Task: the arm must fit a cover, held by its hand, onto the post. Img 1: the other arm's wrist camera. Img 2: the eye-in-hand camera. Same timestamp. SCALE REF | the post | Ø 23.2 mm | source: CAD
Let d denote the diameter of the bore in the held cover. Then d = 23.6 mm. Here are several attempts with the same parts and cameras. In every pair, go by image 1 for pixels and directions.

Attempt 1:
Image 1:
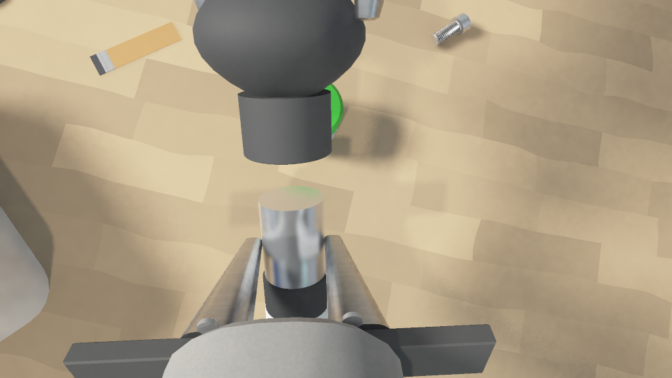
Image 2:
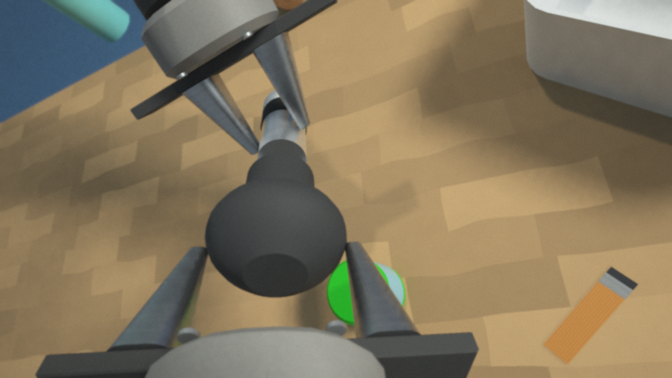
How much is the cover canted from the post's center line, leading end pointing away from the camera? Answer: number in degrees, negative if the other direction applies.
0
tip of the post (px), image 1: (291, 197)

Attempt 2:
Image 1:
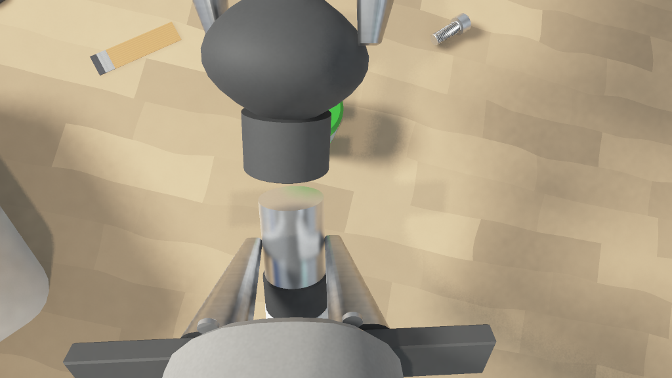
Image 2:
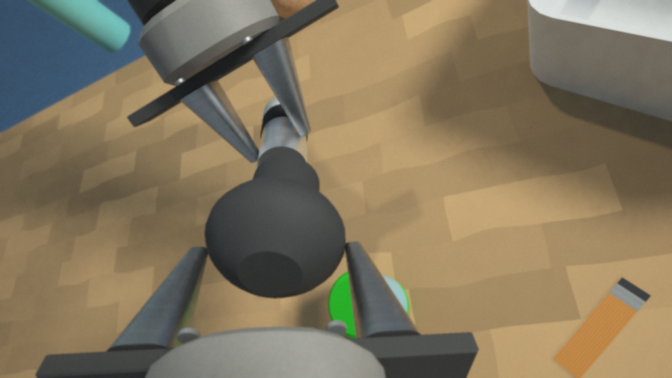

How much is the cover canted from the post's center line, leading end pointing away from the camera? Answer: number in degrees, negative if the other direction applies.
3
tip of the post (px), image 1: (291, 197)

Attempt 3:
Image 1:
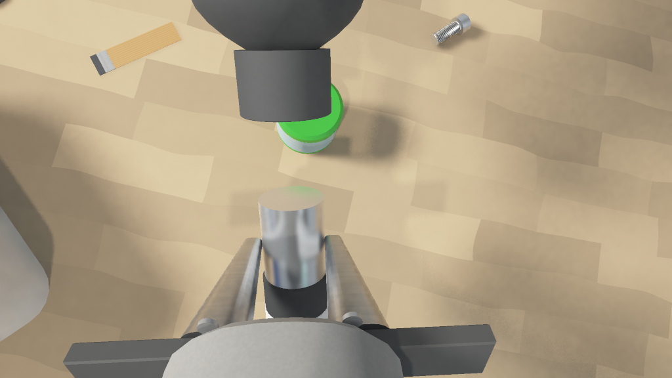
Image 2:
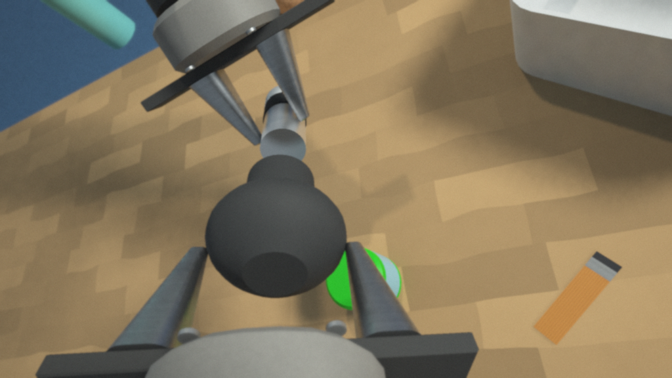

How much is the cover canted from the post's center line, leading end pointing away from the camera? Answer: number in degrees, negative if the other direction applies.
0
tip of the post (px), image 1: (291, 197)

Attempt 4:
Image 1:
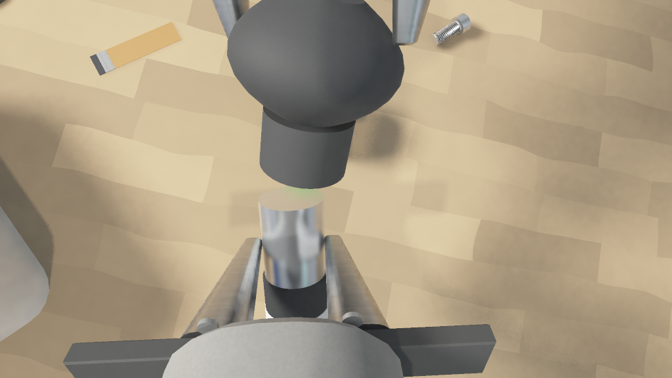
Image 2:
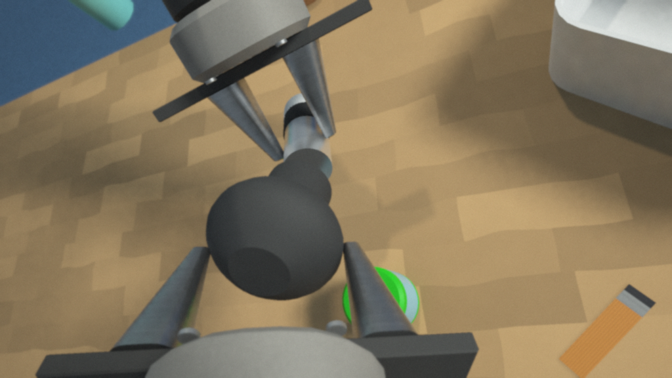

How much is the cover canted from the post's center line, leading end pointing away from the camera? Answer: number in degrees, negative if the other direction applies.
13
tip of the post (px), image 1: (291, 197)

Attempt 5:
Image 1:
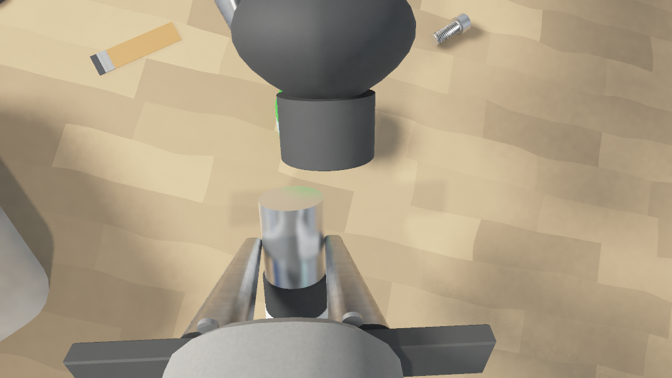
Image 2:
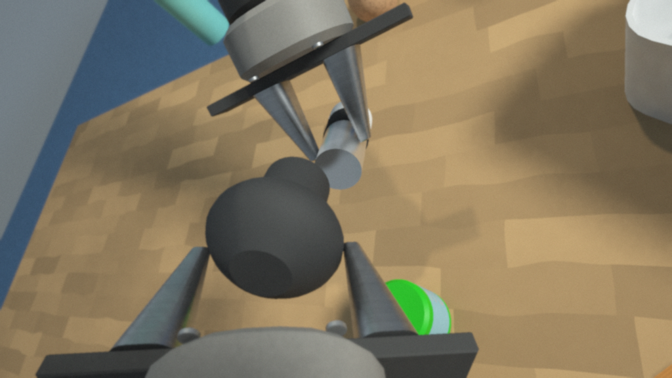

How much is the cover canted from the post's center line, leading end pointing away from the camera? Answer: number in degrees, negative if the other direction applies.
1
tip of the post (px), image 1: (291, 197)

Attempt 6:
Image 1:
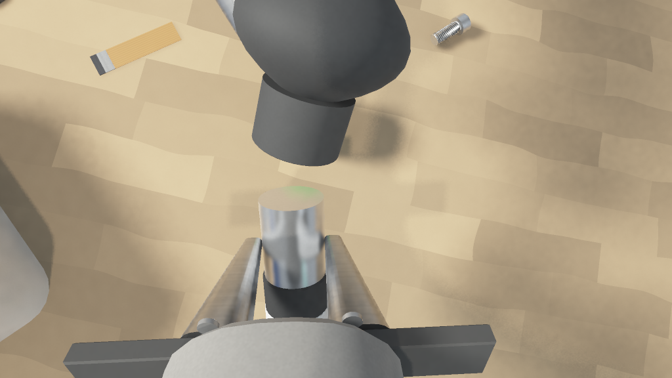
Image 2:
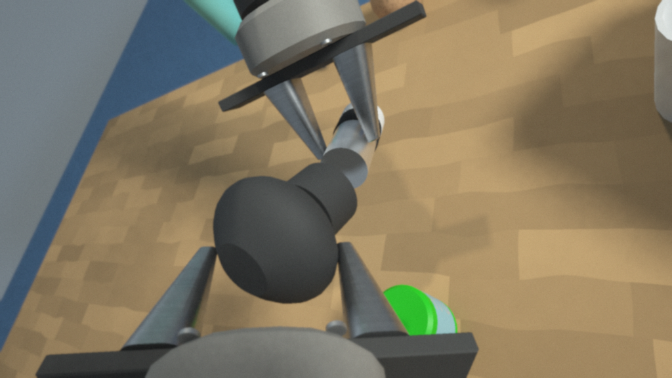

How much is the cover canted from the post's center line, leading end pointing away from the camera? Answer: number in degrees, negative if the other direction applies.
11
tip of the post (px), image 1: (291, 197)
